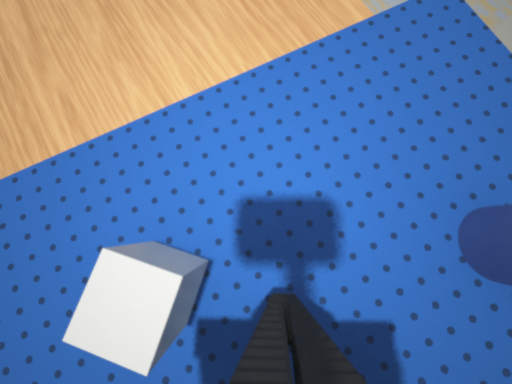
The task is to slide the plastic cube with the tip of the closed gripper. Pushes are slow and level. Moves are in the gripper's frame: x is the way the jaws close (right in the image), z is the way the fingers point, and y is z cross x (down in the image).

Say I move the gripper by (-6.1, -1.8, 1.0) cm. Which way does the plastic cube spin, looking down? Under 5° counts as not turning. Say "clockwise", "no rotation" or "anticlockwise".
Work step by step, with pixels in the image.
The push goes from (283, 296) to (169, 253).
In the image, it goes mostly left.
The center of mass is at (150, 292). Projected to the push's height, it's at (160, 286).
The push's line passes above the center of mass.
Pushing left, above the center of mass, turns it counterclockwise.
Answer: anticlockwise
